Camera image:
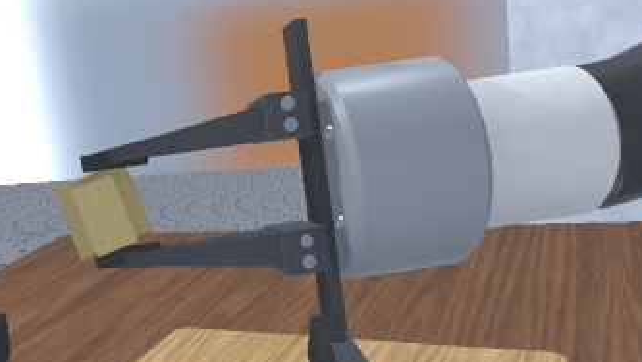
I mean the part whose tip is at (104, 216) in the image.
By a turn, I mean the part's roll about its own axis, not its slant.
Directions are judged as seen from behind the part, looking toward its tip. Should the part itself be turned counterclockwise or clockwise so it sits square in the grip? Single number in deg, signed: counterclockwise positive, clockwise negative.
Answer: +13.7
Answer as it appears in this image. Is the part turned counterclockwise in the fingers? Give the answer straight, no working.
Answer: yes
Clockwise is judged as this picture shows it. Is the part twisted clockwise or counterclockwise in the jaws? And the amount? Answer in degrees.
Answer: counterclockwise, 13.7 degrees
